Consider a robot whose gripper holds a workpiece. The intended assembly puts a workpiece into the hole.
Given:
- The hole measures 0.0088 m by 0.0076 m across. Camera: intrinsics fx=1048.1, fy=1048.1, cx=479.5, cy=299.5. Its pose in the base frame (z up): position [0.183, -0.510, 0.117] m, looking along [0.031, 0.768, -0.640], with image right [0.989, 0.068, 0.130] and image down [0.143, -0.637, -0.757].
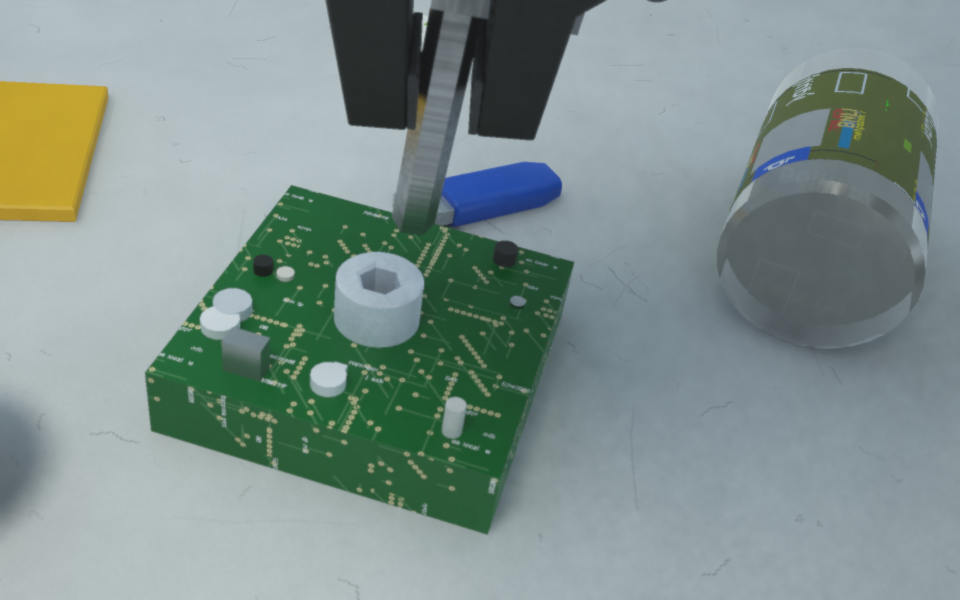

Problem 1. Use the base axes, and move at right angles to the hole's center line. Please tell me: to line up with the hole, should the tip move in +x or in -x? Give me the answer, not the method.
-x

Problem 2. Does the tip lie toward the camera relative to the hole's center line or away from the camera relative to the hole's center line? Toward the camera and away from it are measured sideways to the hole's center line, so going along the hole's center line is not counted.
Toward

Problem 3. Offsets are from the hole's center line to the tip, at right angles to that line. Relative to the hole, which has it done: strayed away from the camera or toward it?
toward

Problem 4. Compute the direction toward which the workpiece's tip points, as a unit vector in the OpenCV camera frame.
[-0.19, 0.61, 0.77]

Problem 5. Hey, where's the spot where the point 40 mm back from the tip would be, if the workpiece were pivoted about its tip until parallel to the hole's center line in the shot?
[434, 24]

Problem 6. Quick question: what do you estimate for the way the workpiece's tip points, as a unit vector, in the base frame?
[-0.07, 0.19, -0.98]

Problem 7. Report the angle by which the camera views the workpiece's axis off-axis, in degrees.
43°

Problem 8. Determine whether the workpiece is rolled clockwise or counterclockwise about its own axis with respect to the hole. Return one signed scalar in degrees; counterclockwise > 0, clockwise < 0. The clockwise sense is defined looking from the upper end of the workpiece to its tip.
15

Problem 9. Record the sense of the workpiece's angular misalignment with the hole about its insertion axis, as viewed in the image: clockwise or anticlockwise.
anticlockwise

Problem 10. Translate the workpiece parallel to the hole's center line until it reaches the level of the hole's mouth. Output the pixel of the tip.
[404, 295]

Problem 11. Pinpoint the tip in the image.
[412, 221]

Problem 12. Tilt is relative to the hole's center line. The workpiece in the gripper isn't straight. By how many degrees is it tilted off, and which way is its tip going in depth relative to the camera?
11°, tip away from the camera

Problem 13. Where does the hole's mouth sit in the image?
[380, 278]

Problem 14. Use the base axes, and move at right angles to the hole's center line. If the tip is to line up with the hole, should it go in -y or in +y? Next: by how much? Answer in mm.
+y, 4.4 mm

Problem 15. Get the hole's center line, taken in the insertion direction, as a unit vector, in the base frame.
[0.00, 0.00, -1.00]

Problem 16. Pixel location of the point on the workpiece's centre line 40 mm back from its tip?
[447, 53]

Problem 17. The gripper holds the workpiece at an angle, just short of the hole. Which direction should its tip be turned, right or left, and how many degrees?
Right, 4 degrees

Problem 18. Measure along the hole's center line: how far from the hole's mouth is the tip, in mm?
18.3 mm
